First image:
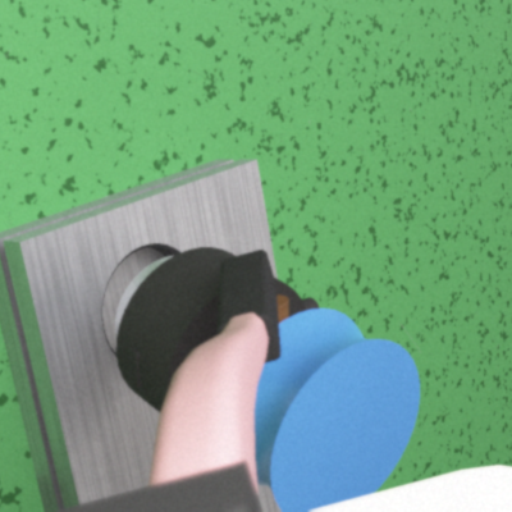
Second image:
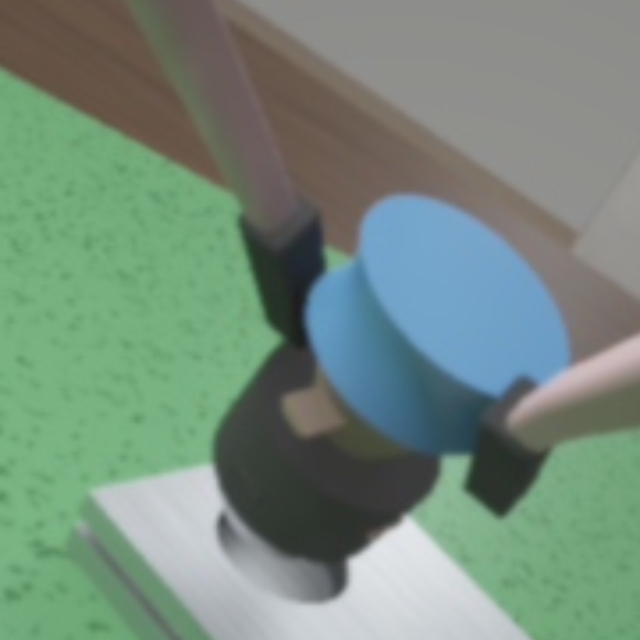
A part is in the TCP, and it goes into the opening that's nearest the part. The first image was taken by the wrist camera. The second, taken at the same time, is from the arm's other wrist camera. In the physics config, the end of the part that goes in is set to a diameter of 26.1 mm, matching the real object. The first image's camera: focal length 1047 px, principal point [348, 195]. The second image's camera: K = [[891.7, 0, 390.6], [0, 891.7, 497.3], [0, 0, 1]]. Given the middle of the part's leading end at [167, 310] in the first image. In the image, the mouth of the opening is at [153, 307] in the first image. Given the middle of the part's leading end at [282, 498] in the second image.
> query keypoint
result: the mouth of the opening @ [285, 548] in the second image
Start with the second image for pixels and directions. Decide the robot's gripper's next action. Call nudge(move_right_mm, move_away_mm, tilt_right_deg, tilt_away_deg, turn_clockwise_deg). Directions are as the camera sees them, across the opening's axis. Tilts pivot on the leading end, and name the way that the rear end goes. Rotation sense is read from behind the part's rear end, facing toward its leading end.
nudge(5.2, 4.5, -8, 15, 0)

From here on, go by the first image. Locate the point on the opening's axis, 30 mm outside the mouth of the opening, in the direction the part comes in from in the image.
[250, 320]

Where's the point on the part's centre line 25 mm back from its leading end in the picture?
[238, 358]

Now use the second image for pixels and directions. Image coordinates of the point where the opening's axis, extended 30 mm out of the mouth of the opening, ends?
[359, 429]

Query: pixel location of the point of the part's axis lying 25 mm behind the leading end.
[352, 422]

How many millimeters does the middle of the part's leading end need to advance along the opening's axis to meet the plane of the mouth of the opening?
12.3 mm

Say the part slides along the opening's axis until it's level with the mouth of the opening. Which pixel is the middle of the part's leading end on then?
[253, 545]

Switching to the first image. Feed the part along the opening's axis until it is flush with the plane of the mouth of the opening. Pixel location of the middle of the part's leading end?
[129, 305]
